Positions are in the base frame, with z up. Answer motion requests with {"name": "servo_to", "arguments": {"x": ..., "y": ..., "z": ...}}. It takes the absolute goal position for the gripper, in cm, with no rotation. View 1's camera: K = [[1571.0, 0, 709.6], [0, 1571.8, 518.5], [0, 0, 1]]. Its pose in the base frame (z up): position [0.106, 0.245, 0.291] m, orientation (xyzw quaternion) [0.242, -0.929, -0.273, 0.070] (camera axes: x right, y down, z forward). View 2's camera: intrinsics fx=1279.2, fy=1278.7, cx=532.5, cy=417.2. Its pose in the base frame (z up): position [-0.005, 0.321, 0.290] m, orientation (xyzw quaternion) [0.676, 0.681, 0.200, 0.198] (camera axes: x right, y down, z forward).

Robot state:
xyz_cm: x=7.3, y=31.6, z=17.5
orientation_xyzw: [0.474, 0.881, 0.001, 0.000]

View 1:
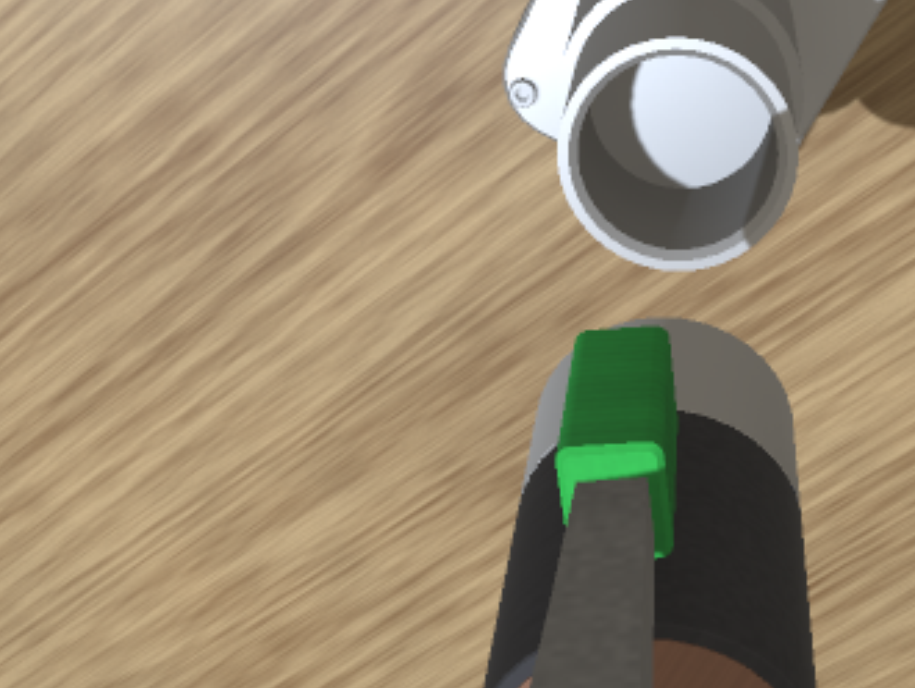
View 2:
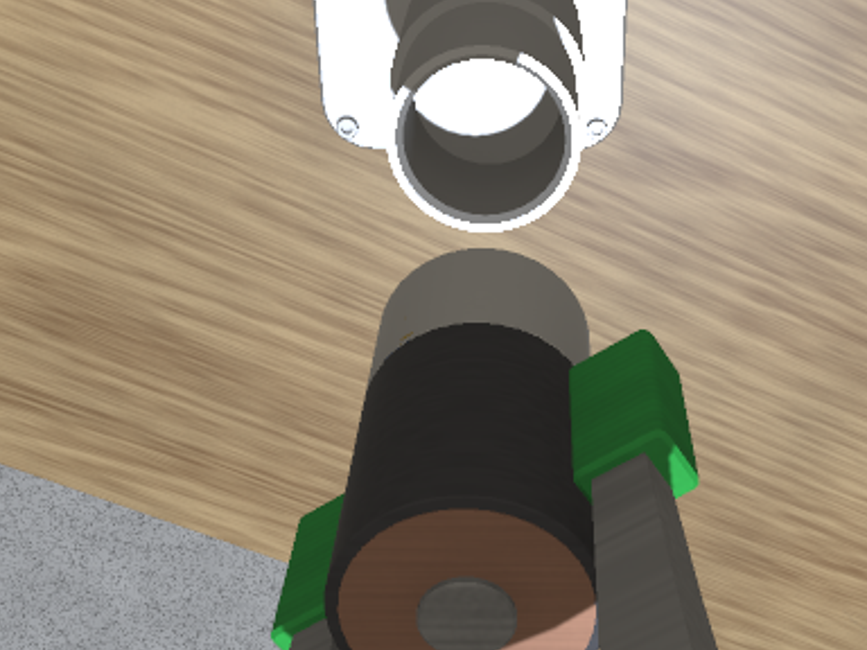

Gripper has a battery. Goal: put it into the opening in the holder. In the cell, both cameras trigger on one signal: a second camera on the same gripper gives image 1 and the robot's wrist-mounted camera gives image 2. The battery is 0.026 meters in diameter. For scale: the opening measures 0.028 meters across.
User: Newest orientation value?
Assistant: [0.474, 0.881, 0.001, 0.000]
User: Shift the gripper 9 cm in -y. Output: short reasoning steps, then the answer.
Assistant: Now at x=7.3, y=31.6, z=17.5
Move by x=0.0, y=-9.0, z=0.0
x: 7.3 + 0.0 = 7.3
y: 31.6 - 9.0 = 22.6
z: 17.5 + 0.0 = 17.5
Final answer: {"name": "servo_to", "arguments": {"x": 7.3, "y": 22.6, "z": 17.5}}
